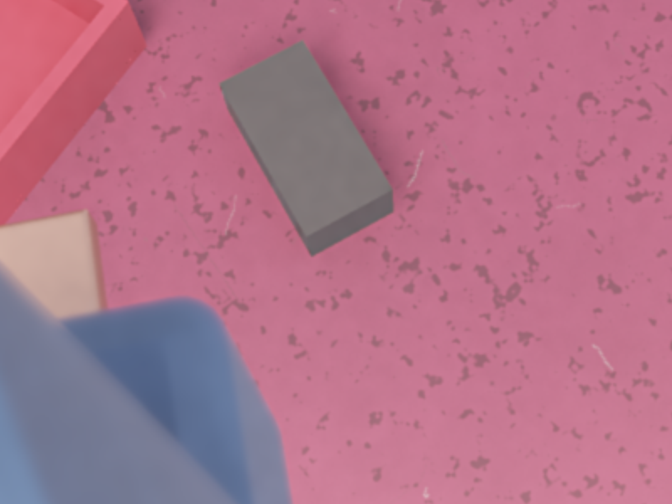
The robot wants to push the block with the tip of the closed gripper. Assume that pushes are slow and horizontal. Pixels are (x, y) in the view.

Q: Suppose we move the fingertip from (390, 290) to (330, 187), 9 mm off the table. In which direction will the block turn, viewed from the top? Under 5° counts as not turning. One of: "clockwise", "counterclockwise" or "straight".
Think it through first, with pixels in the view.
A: In the view, it goes mostly up.
The center of mass is at (307, 148).
The push's line passes through the center of mass.
Pushing up, through the center of mass, slides it with almost no turn.
Answer: straight
